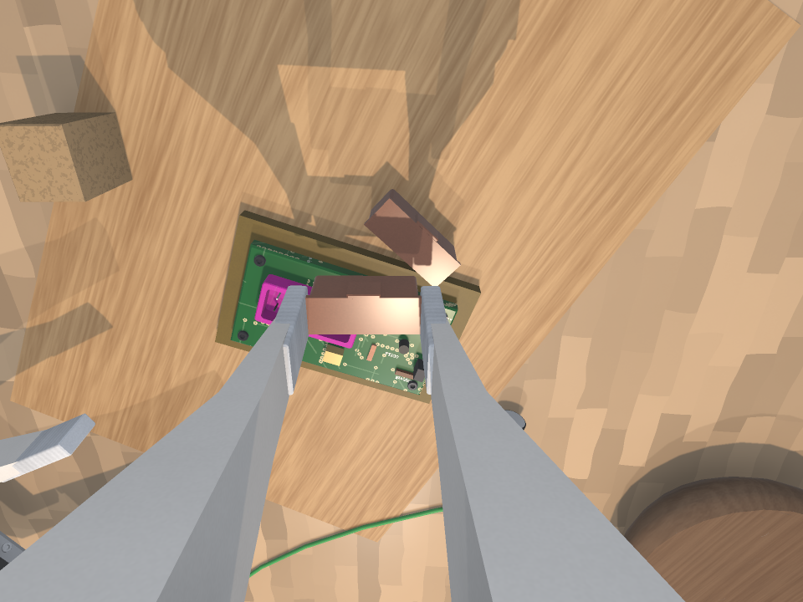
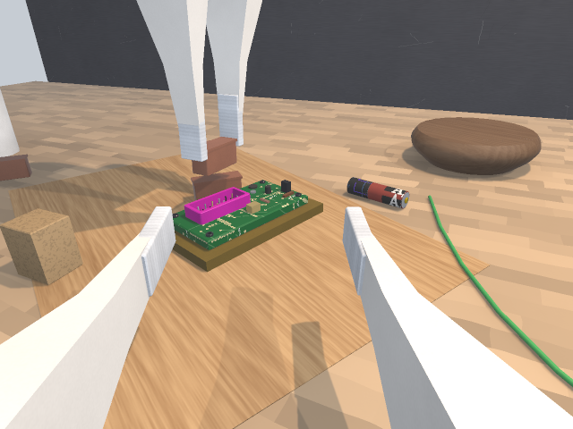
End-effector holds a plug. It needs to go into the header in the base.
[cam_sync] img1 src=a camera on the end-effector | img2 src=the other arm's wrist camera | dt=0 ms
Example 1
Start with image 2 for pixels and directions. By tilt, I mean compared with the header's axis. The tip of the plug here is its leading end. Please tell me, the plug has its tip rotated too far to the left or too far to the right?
Too far to the left.
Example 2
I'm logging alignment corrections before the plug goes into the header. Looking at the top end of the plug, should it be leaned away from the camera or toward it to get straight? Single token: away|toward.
toward
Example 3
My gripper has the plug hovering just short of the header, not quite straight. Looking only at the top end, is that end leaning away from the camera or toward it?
Away from the camera.
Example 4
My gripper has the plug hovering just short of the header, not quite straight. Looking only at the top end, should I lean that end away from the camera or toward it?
Toward the camera.
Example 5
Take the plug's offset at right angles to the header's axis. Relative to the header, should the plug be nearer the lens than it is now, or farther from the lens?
Nearer
